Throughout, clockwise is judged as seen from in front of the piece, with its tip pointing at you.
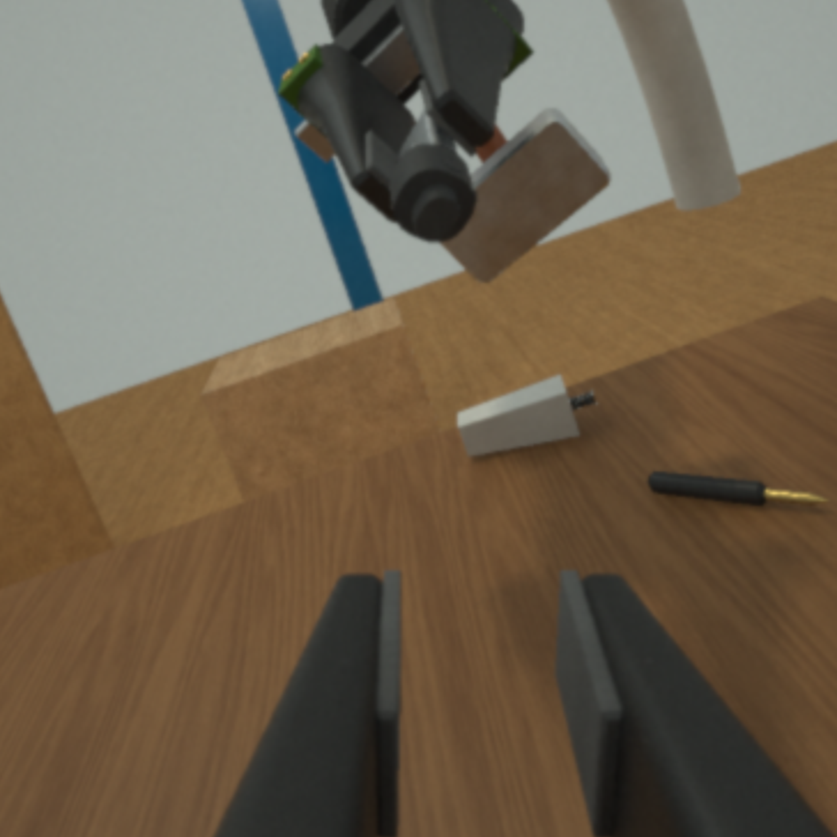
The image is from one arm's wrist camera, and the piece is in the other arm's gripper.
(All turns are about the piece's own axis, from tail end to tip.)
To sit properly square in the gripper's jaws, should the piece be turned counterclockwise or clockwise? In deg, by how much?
clockwise, 17°
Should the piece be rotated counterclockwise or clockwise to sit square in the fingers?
clockwise
